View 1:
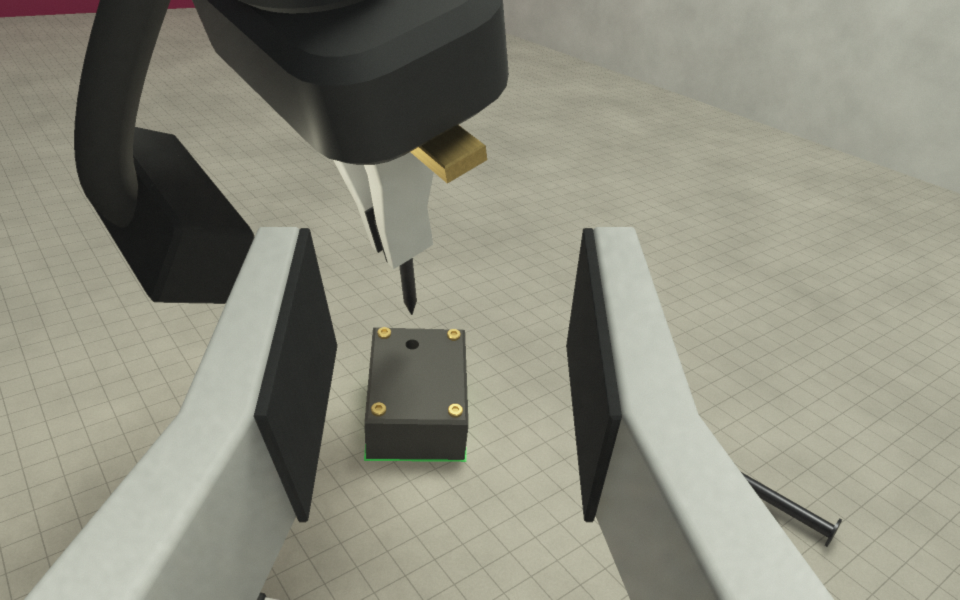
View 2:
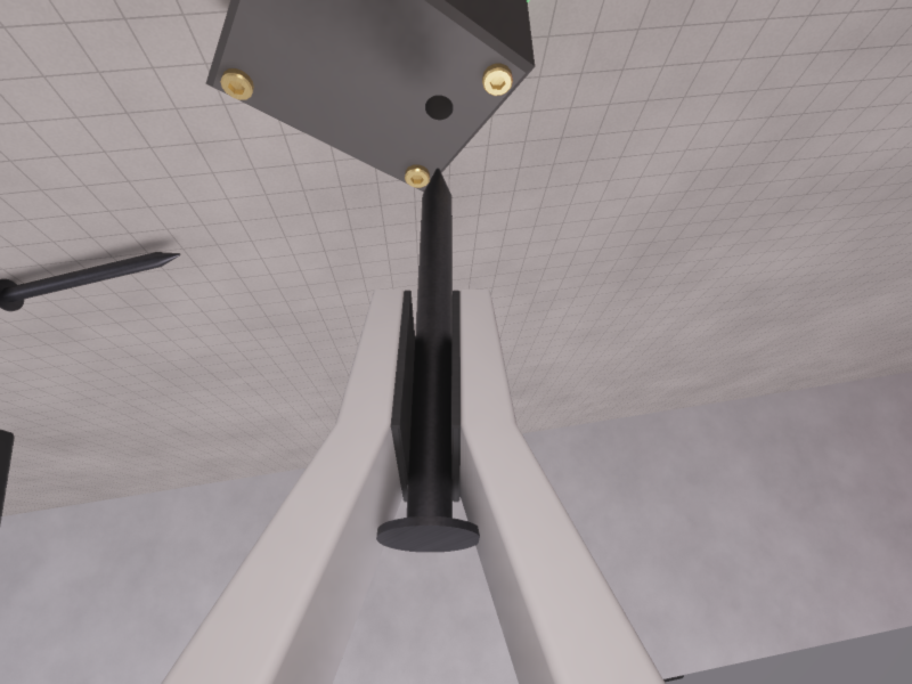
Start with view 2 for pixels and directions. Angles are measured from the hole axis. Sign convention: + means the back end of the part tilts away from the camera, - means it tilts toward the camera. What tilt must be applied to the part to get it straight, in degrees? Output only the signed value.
+6

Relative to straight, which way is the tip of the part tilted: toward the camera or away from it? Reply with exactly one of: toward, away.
away
